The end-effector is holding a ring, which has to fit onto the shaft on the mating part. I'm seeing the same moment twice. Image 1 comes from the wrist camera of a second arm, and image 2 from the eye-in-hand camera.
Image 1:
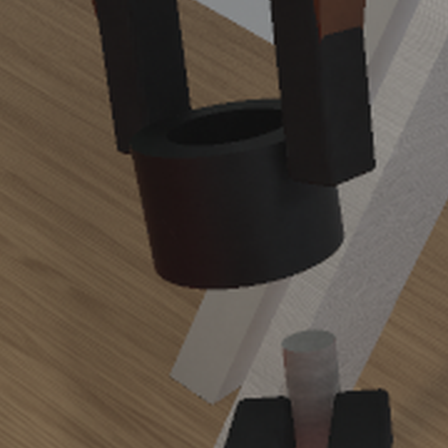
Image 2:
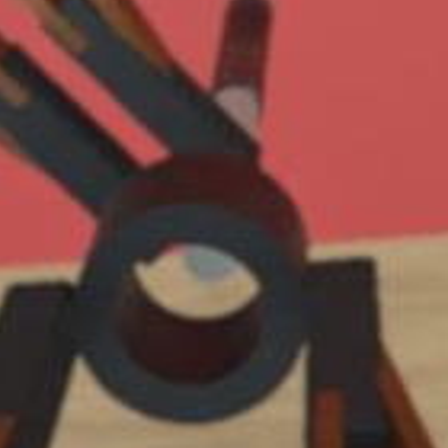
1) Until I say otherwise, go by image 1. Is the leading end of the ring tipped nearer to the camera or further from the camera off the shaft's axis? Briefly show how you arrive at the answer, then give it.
If it were straight, the ring would be seen about 71° from end-on
It's seen about 69° from end-on
Its rear end leans 71 - 69 = 2° nearer to the camera, so its leading end points further from the camera
Answer: Further
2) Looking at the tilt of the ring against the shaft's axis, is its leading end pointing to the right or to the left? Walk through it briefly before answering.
Leading end at x=250, y=250
10 mm back along its center line: x=238, y=183
If it were straight, that would be at x=242, y=181
The difference has a component of 3.4 px to the left
At about 7.37 px/mm, that's 3.4 / 7.37 = 0.5 mm
Its rear end leans asin(0.5 / 10) = 3° that way, so its leading end points to the right
Answer: Right
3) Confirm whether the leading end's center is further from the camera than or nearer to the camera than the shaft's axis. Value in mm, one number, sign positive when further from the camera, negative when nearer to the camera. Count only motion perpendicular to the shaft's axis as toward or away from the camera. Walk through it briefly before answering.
Image 1: leading end at x=250, y=250, shaft at x=308, y=340
Image 2: leading end at x=202, y=253, shaft at x=211, y=255
Let g be the gap along the axis, d the offset away from image 1's camera, and s the offset to the right in image 1
s ≈ -6.7 mm
In image 1 it looks 13.4 mm out along the axis: 0.92 g + 0.4 d + 0.01 s = 13.4
In image 2 it looks -1.3 mm across the axis (right is positive): 0.87 d - 0.49 s = -1.3
Solving: g = 16.9 mm, d = -5.3 mm
Answer: -5.3
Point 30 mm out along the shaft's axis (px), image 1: x=286, y=145
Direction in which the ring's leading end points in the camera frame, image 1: [0.12, 0.95, 0.30]
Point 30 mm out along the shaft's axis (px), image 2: x=194, y=370
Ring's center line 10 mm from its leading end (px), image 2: x=195, y=286
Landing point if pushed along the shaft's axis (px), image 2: x=211, y=197
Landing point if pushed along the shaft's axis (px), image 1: x=264, y=361
